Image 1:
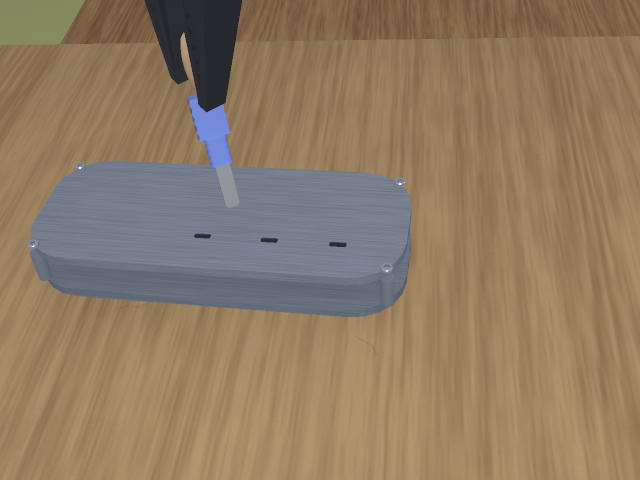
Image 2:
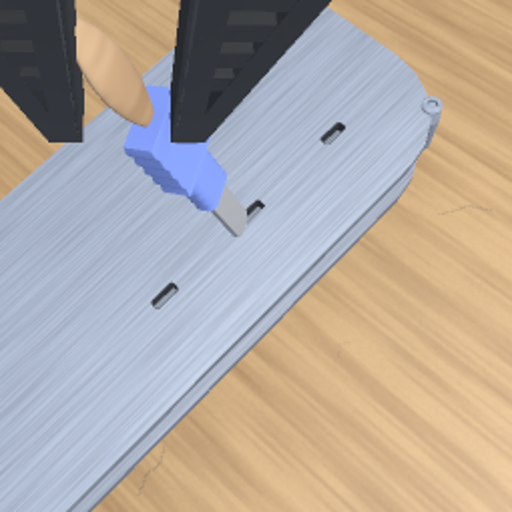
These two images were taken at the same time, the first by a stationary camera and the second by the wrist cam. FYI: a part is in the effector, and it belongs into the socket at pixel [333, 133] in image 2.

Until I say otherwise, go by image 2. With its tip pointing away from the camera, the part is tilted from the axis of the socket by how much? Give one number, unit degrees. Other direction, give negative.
-1.0

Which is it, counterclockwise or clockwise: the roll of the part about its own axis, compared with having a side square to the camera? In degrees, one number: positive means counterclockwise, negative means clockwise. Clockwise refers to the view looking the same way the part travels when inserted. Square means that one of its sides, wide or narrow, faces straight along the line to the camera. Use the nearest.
35.7

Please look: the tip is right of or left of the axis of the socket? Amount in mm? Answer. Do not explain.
16 mm left

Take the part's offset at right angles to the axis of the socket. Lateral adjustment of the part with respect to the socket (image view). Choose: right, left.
Right

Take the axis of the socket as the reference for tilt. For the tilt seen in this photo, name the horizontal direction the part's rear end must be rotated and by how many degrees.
Right, 16.0°

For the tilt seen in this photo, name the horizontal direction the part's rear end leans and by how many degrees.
Left, 16.0°

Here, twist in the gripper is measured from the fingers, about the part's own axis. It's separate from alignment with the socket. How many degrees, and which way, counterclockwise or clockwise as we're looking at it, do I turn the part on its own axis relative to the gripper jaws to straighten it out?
21.4 degrees counterclockwise

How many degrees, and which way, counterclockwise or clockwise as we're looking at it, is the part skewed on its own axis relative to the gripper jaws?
21.4 degrees clockwise

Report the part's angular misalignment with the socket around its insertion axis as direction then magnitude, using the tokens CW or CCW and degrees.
CCW 27.4

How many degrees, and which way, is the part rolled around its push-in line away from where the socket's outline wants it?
27.4° counterclockwise.

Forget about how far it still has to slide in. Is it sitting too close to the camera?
Yes

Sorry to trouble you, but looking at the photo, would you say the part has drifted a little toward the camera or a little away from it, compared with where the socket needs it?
toward

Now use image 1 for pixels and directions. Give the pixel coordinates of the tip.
(233,206)

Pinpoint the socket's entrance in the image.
(337,244)

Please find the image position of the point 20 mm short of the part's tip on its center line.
(218,152)

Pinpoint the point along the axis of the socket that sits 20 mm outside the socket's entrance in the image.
(334,200)

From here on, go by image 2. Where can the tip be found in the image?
(242,226)

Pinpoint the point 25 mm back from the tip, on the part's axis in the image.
(189,165)

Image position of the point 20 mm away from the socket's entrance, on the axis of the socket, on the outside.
(340,85)

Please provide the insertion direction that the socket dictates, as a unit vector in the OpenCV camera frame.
[0.17, 0.44, 0.88]

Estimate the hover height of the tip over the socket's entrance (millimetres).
21

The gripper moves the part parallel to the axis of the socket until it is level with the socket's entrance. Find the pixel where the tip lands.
(246,262)

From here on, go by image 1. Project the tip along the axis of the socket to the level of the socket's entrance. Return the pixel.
(241,251)
